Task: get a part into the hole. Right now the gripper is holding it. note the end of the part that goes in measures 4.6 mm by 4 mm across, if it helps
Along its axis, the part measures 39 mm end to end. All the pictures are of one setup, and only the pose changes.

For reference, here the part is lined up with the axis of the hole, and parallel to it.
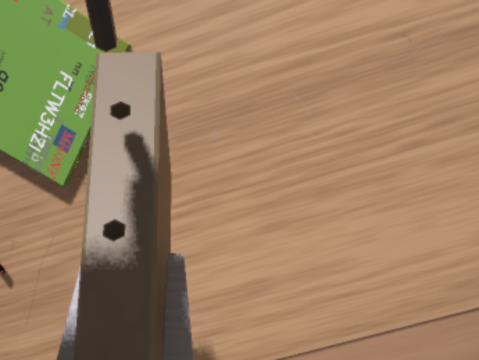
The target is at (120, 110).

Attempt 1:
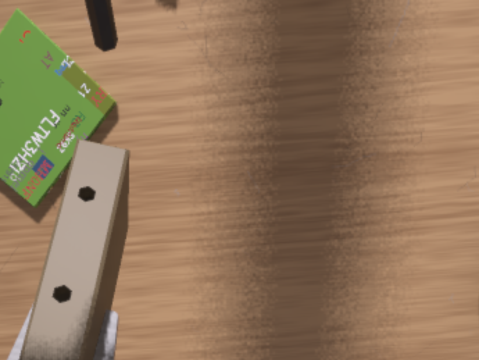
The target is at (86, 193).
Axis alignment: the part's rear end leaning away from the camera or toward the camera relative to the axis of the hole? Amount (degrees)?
Away, 2.3°

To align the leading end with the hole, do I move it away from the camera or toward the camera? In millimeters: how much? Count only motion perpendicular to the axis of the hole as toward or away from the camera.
Toward, 2.5 mm

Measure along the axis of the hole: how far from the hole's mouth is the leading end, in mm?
47.0 mm

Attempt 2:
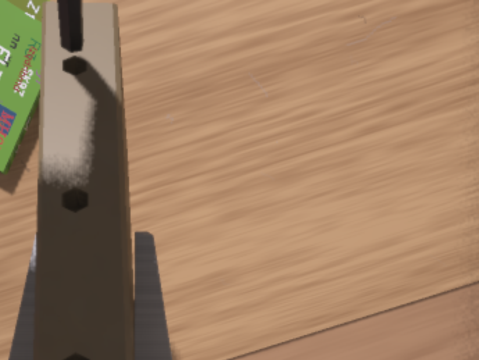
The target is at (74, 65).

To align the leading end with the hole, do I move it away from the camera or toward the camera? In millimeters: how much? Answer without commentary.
Toward, 1.7 mm

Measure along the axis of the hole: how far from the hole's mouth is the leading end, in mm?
3.0 mm

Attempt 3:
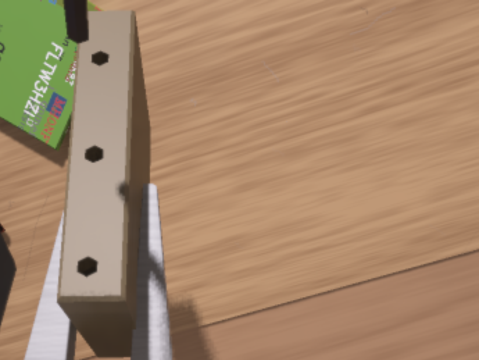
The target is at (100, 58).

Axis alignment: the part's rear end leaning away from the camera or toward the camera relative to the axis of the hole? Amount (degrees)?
Toward, 5.6°

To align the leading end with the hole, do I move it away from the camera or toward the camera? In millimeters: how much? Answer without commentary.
Away, 26.3 mm

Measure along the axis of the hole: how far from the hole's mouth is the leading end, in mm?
29.0 mm

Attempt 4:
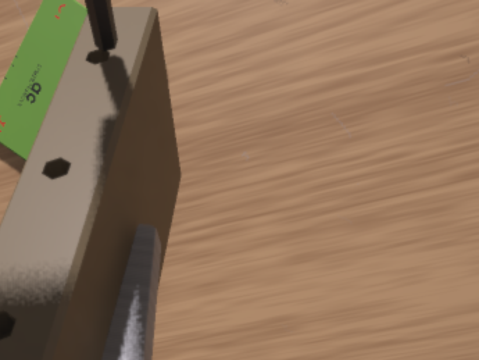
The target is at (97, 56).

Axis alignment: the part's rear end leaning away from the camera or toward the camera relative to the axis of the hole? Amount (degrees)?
Toward, 10.7°

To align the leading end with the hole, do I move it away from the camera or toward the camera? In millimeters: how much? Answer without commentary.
Away, 1.1 mm

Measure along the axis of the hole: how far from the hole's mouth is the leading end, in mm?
2.6 mm

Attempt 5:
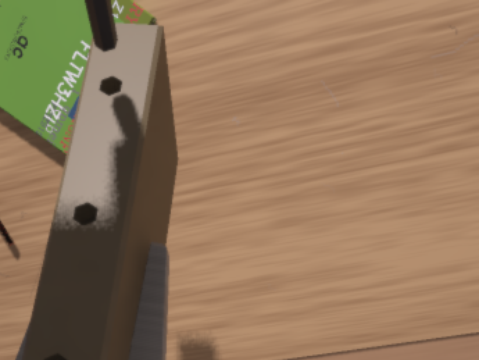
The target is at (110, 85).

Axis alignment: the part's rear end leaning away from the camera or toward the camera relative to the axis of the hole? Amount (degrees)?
Away, 1.3°

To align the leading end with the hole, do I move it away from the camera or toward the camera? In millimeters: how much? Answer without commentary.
Toward, 0.2 mm

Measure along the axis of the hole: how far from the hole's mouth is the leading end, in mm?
9.8 mm

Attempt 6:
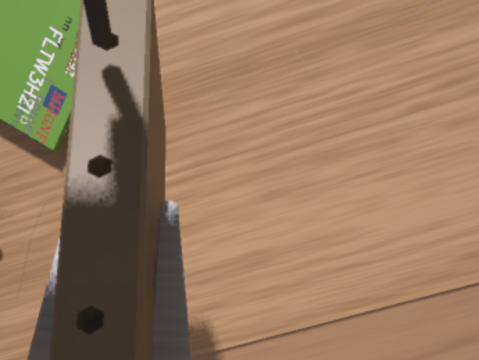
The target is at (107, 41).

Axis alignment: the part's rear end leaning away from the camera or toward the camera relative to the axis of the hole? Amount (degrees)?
Toward, 1.9°

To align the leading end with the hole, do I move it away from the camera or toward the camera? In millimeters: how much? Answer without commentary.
Away, 5.7 mm

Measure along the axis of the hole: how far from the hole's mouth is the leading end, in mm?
5.4 mm

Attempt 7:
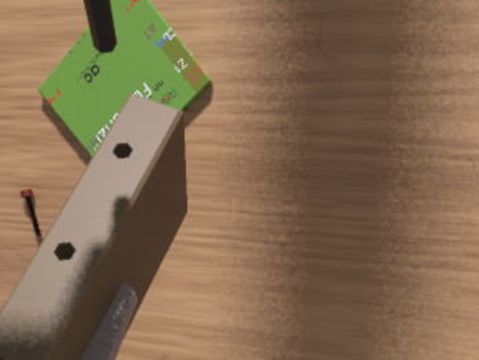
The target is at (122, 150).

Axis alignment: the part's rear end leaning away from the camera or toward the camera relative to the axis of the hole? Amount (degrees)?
Away, 0.9°

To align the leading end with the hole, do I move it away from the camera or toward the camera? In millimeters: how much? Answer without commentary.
Away, 0.4 mm

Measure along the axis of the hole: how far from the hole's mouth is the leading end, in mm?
30.0 mm
